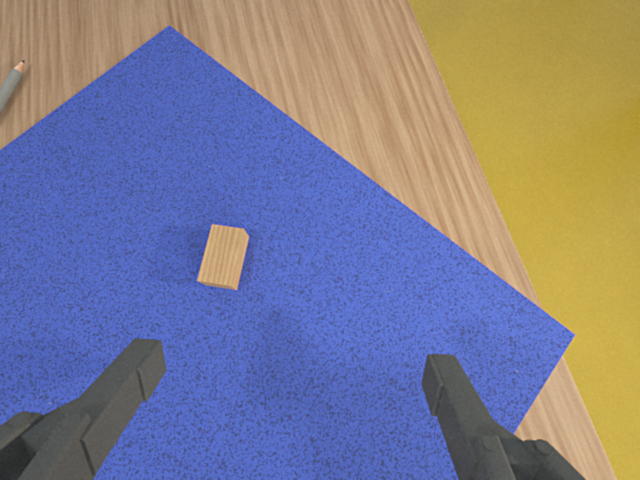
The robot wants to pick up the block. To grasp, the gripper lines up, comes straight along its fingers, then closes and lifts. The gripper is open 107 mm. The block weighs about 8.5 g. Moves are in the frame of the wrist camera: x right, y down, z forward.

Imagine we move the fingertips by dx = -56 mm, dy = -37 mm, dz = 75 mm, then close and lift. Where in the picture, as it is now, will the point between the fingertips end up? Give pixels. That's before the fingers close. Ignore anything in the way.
(215, 259)

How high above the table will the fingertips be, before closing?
18 mm

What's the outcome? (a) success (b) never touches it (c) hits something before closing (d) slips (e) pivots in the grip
a
